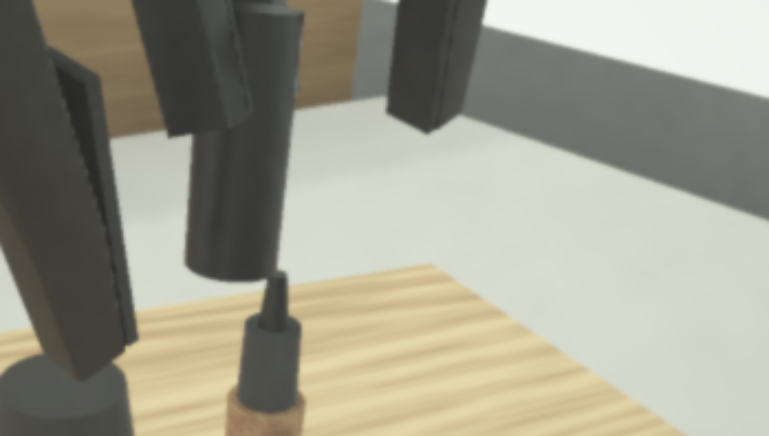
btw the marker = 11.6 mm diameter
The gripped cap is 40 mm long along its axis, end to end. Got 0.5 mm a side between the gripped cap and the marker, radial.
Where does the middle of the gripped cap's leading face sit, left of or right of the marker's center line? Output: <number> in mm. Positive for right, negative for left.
-8
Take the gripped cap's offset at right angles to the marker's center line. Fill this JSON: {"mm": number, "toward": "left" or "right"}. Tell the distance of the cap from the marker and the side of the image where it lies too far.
{"mm": 8, "toward": "left"}
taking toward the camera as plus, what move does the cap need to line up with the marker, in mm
-13 mm
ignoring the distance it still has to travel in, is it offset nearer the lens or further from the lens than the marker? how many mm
nearer the lens, 13 mm
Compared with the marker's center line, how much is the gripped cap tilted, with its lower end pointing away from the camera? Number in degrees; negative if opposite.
-5
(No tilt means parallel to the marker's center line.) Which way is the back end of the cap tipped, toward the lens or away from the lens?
Away from the lens
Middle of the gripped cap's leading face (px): [230, 266]
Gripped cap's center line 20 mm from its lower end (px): [241, 143]
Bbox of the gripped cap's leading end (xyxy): [183, 251, 276, 283]
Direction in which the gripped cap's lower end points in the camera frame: [-0.09, 0.91, 0.41]
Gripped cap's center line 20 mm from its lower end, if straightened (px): [238, 146]
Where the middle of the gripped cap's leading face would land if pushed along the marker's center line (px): [228, 302]
